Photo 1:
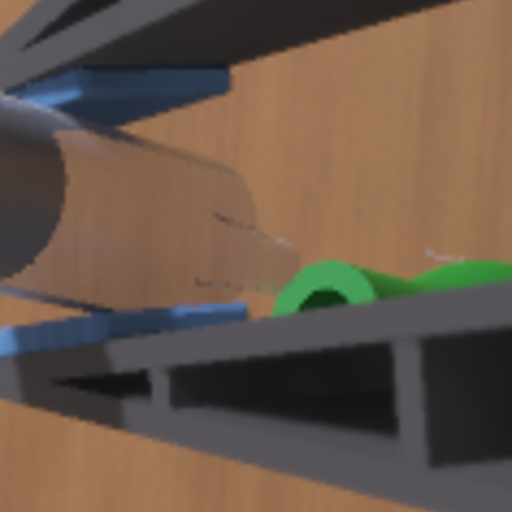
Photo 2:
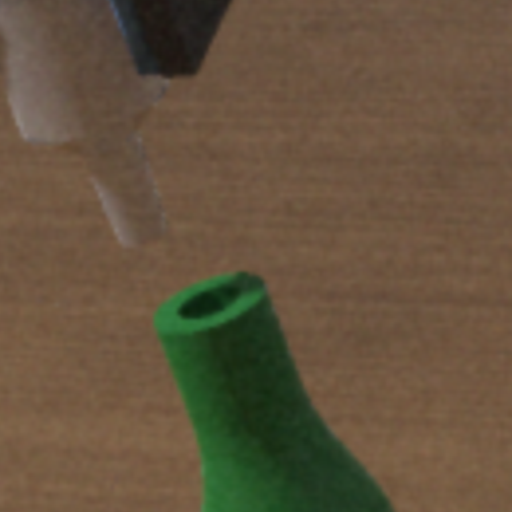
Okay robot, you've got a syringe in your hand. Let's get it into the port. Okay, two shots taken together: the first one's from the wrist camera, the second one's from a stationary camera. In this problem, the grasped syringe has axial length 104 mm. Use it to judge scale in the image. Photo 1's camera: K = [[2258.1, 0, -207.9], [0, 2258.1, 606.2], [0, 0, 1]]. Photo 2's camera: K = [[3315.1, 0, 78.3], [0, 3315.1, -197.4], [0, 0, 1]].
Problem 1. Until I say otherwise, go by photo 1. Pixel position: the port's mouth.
[323, 323]

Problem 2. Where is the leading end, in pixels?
[276, 267]

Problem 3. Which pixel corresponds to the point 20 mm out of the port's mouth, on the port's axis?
[173, 288]

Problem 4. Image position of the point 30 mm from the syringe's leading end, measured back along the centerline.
[28, 203]

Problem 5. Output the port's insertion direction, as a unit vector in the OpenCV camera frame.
[0.72, 0.04, 0.70]

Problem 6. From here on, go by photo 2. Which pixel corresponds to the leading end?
[144, 234]

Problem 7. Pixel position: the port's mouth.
[208, 302]

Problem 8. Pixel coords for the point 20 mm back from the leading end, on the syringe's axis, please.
[61, 20]

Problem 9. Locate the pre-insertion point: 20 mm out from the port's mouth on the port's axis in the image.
[128, 89]

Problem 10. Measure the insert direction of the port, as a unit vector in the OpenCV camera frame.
[0.34, 0.91, 0.24]

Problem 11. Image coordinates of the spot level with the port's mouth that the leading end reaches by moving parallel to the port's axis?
[172, 308]

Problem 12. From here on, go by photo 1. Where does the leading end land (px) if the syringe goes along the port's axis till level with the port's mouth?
[326, 280]

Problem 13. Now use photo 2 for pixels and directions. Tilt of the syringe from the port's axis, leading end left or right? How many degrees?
0°

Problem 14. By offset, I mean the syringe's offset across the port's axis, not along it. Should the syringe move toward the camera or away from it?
toward

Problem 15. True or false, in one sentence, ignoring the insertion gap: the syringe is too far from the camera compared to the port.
True, it is too far from the camera.
